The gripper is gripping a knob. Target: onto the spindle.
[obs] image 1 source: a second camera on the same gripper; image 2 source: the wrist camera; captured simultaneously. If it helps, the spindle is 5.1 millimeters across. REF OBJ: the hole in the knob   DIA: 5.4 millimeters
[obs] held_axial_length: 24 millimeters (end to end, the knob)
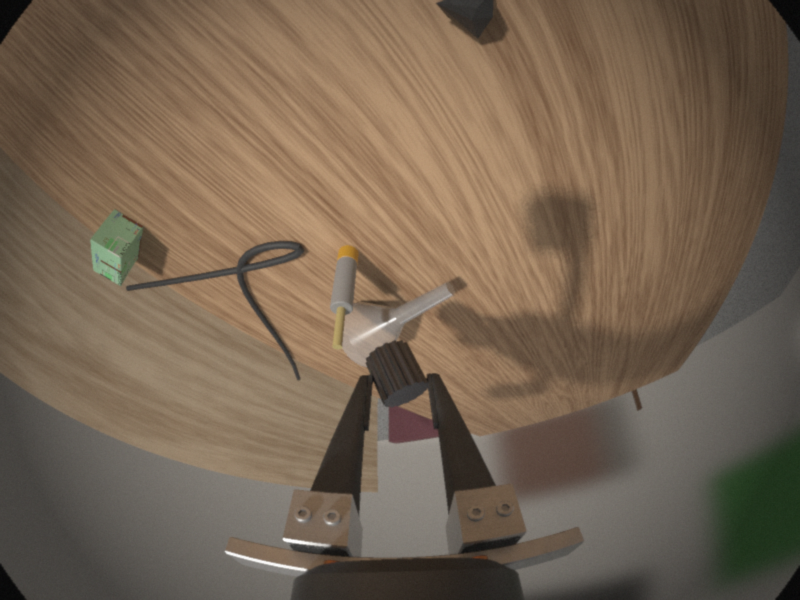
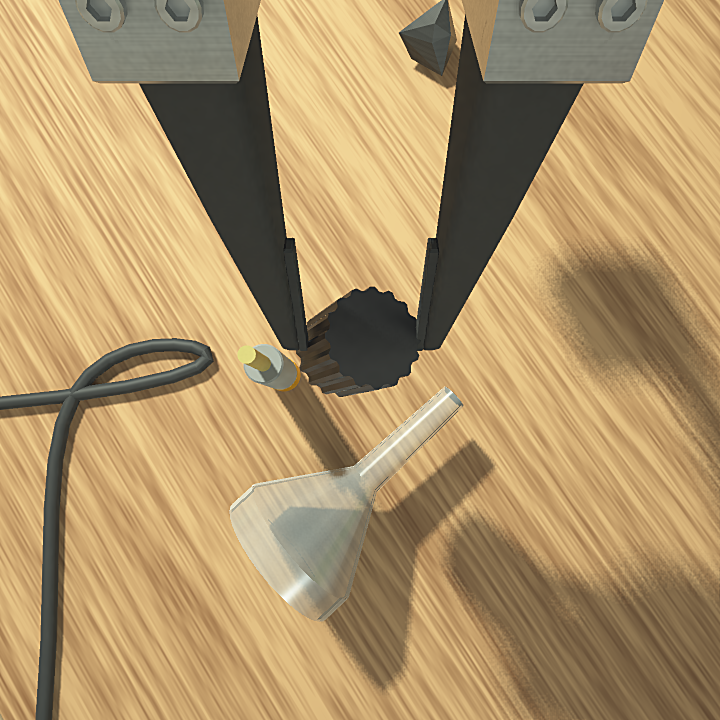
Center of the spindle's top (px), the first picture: (337, 347)
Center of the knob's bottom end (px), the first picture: (387, 354)
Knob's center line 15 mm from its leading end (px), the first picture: (399, 379)
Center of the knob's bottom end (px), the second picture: (339, 352)
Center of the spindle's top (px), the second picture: (246, 354)
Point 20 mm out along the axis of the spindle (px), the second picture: (227, 344)
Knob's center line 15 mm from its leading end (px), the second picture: (360, 343)
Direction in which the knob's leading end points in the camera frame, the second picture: [-0.38, 0.15, 0.91]
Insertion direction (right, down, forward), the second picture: [0.00, 0.13, 0.99]
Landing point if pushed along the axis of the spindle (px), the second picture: (339, 354)
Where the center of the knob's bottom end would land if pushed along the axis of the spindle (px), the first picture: (387, 346)
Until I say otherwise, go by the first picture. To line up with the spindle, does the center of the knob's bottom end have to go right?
No
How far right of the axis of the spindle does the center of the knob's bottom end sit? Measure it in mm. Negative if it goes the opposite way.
25.5
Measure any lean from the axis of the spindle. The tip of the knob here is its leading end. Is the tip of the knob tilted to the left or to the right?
The tip is tilted to the left.
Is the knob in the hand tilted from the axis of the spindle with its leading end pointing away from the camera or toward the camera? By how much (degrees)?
Away, 5.0°
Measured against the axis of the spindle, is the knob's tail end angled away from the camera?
No
